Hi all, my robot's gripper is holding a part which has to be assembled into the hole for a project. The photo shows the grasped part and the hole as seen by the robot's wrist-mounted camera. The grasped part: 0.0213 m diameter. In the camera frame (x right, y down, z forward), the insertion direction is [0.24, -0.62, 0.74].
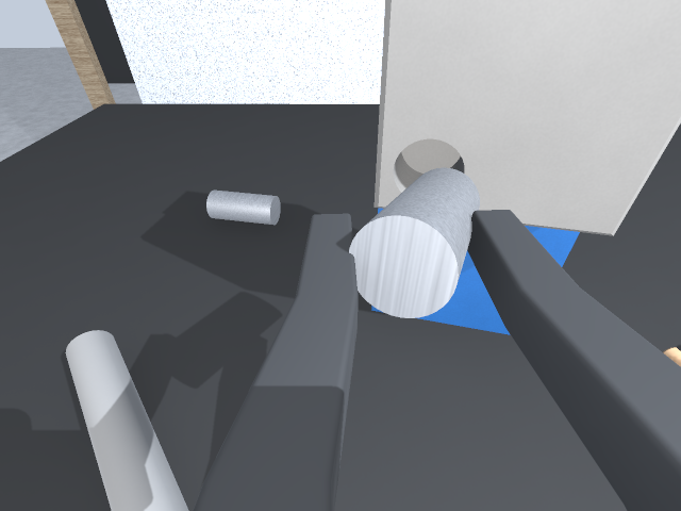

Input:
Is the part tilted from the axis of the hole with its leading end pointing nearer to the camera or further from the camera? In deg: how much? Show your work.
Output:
Leading end at x=442, y=203
30 mm back along its center line: x=421, y=236
If it were straight, that would be at x=438, y=267
The difference has a component of 25.7 px nearer to the camera
At about 3.31 px/mm, that's 25.7 / 3.31 = 7.8 mm
Its back end leans asin(7.8 / 30) = 15° that way, so its leading end points further from the camera
Answer: 15 degrees further
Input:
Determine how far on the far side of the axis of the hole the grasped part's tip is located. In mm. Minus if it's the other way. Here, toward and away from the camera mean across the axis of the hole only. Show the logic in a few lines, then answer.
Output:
Leading end at x=442, y=203, hole at x=427, y=173
Gap along the axis ≈ 10.2 mm
Pushed straight in, it lands at x=443, y=187
Its miss has a component of 13.5 px further from the camera
Scale that way ≈ 2.83 px/mm
Offset = 13.5 / 2.83 = 4.8 mm
Answer: 4.8
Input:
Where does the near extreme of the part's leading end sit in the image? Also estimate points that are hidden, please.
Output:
x=447, y=167
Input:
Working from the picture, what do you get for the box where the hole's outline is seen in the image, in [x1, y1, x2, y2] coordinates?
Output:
[393, 139, 464, 203]
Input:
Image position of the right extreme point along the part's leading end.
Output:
x=479, y=206
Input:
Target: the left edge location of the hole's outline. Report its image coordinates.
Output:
x=393, y=171
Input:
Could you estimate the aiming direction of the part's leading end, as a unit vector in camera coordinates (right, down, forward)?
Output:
[0.40, -0.38, 0.83]
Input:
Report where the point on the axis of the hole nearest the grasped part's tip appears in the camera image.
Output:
x=425, y=188
